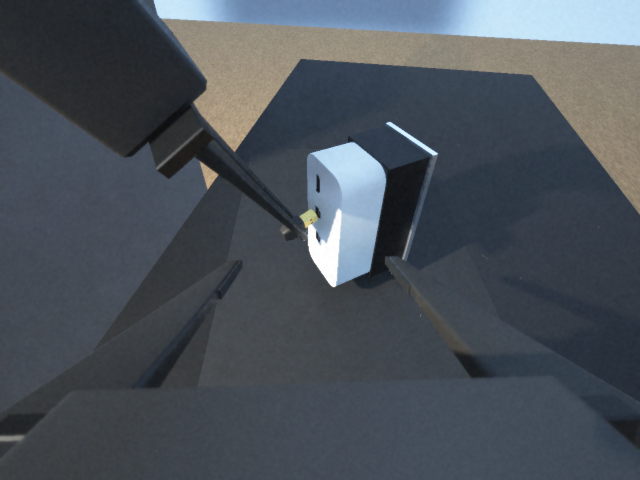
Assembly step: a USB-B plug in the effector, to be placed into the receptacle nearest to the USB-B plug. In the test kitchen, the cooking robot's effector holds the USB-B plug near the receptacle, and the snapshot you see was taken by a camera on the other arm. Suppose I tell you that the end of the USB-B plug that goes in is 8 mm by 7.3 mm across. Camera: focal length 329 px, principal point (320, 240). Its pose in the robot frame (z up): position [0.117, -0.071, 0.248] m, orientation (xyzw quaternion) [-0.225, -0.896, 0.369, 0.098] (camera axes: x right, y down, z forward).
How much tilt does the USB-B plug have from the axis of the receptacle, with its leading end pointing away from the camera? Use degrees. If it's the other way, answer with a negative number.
-4.1
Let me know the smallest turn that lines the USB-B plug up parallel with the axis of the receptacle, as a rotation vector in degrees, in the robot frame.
[0, -12, -6]
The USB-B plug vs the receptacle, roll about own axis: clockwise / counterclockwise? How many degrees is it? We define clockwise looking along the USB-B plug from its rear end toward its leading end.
Unclear from this view: probably between 29.0° clockwise and 15.0° counterclockwise. I'd look again from closer, or from another side.
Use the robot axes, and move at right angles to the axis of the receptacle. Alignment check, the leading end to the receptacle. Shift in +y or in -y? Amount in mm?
-y, 1.0 mm
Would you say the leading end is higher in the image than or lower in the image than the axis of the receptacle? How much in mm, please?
lower, 1.0 mm
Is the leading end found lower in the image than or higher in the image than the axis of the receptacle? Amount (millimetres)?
lower, 1.0 mm
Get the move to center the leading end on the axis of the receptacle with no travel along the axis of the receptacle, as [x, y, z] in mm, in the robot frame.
[0.0, -1.0, 0.4]
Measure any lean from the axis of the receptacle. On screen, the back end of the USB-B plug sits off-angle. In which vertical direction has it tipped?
Down
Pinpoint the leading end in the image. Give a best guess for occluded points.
(315, 214)
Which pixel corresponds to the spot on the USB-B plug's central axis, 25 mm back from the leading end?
(287, 232)
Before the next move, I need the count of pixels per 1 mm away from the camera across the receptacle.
0.5
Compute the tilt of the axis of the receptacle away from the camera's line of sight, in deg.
68.8°
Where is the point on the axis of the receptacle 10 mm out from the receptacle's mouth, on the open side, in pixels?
(306, 216)
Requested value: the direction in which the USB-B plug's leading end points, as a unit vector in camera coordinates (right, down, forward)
[0.81, -0.54, 0.25]
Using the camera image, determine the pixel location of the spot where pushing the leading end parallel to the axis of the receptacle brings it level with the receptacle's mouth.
(318, 213)
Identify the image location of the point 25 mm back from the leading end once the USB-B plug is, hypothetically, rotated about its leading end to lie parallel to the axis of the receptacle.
(284, 225)
